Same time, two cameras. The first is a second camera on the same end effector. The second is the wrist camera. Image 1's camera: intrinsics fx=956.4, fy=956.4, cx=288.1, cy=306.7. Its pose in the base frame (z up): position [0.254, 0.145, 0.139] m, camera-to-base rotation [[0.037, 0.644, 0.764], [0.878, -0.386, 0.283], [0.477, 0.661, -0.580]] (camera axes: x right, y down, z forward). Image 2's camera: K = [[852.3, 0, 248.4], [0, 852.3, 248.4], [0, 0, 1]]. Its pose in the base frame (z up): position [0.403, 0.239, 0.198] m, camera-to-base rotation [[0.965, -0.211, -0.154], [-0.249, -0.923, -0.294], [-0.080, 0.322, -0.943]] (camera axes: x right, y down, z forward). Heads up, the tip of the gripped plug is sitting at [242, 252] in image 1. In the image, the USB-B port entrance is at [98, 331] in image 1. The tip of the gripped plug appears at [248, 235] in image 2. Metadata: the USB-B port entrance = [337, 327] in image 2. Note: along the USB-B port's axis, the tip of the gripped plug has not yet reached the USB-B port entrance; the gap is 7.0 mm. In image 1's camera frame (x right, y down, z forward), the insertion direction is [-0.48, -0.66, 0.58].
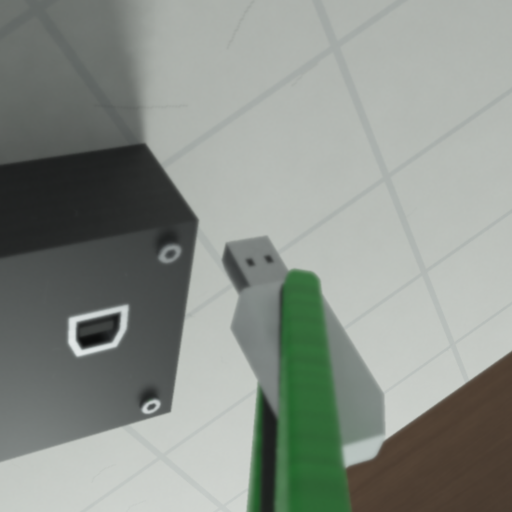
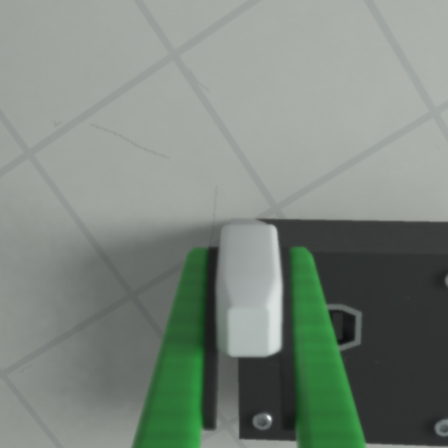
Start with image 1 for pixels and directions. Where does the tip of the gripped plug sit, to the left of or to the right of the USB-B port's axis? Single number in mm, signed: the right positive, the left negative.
+29.3

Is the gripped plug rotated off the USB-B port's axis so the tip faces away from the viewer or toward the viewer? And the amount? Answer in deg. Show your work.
Tip at [242, 252]
30 mm back along its center line: [317, 383]
If it were straight, that would be at [327, 371]
The difference has a component of 4.9 px away from the viewer
At about 3.29 px/mm, that's 4.9 / 3.29 = 1.5 mm
Its tail end leans asin(1.5 / 30) = 3° that way, so its tip points toward the viewer
Final answer: toward, 3°

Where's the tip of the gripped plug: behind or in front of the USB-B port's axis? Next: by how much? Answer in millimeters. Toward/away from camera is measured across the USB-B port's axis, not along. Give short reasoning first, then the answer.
Image 1: tip at [242, 252], USB-B port at [98, 331]
Image 2: tip at [248, 235], USB-B port at [337, 327]
Let g be the gap along the axis, d the offset away from image 1's camera, and s the offset to the right in image 1
s ≈ 29.3 mm
In image 1 it looks -0.6 mm out along the axis: 0.76 g + 0.64 d - 0.07 s = -0.6
In image 2 it looks -17.4 mm across the axis (right is positive): 0.92 d - 0.4 s = -17.4
Solving: g = 7.1 mm, d = -6.2 mm
Final answer: in front, 6.2 mm
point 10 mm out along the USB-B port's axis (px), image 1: [118, 369]
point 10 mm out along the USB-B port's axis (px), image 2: [338, 347]
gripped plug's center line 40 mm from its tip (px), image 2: [248, 321]
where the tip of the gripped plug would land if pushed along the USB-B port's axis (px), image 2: [251, 225]
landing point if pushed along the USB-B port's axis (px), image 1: [225, 228]

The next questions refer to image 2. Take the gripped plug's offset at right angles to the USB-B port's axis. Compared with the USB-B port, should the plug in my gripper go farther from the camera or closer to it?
It should go farther from the camera.

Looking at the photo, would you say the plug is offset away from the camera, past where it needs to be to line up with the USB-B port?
No

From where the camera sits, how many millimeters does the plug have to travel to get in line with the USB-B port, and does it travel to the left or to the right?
20.4 mm, to the right

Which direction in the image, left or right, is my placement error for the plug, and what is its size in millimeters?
Left, 20.4 mm
